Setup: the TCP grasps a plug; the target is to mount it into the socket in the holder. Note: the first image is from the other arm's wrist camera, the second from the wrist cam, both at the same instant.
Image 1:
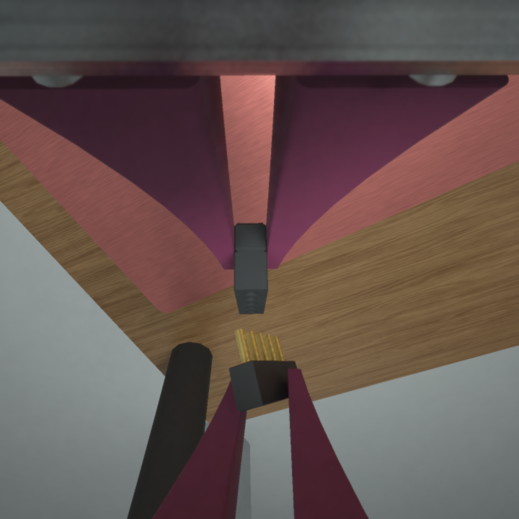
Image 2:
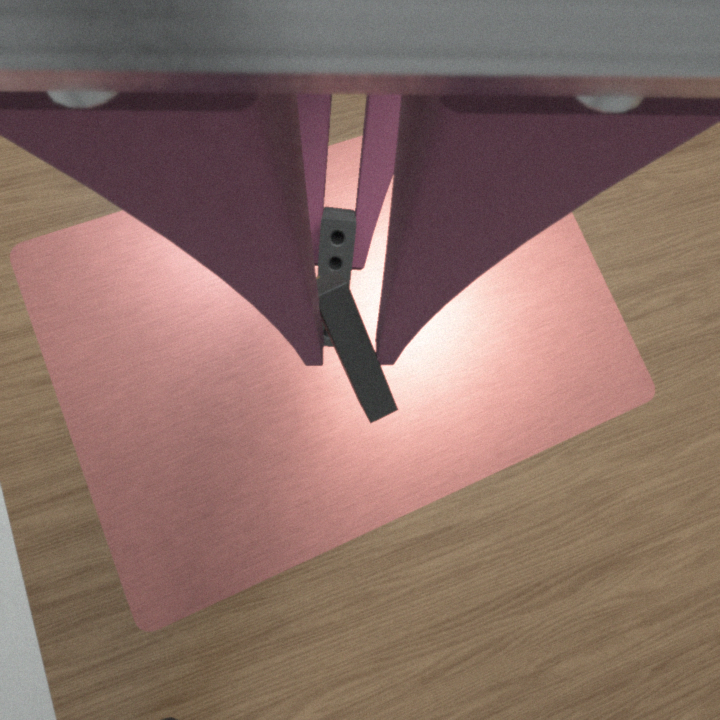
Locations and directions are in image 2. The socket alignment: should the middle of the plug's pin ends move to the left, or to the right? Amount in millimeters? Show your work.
Leading end at (338, 327), socket at (333, 288)
Gap along the axis ≈ 10.2 mm
Pushed straight in, it lands at (339, 314)
Its miss has a component of 6.9 px to the right
Scale that way ≈ 3.03 px/mm
Offset = 6.9 / 3.03 = 2.3 mm
Answer: 2.3 mm left
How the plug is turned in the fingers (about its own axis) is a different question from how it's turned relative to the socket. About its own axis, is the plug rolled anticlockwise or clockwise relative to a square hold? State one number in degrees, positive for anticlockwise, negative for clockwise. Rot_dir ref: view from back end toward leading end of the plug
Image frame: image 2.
22
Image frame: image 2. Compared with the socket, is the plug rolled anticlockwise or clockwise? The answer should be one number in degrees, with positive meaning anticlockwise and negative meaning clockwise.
27
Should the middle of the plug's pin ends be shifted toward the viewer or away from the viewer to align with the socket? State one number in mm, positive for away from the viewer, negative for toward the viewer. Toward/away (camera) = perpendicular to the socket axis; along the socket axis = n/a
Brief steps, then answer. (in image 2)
Image 2: leading end at (338, 327), socket at (333, 288)
Image 1: leading end at (258, 334), socket at (251, 303)
Let g be the gap along the axis, d the offset away from image 2's camera, and s the offset to the right in image 2
s ≈ 2.3 mm
In image 2 it looks 12.0 mm out along the axis: 0.33 g + 0.94 d - 0.02 s = 12.0
In image 1 it looks 11.9 mm out along the axis: 0.98 g + 0.21 d - 0.01 s = 11.9
Solving: g = 10.2 mm, d = 9.2 mm
Answer: -9.2
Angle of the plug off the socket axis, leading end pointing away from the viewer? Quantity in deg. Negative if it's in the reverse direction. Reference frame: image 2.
5
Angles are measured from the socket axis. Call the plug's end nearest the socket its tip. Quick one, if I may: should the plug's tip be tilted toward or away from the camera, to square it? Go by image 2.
Toward
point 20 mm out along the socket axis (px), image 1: (252, 359)
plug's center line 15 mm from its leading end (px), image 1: (268, 372)
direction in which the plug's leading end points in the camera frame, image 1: [-0.25, -0.88, 0.42]
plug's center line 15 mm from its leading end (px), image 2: (350, 345)
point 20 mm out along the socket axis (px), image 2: (331, 311)
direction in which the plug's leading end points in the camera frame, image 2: [-0.26, -0.41, 0.87]
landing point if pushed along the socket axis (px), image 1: (258, 308)
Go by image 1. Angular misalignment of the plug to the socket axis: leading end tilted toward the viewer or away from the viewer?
away
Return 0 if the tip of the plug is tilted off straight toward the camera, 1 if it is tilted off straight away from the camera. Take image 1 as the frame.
1
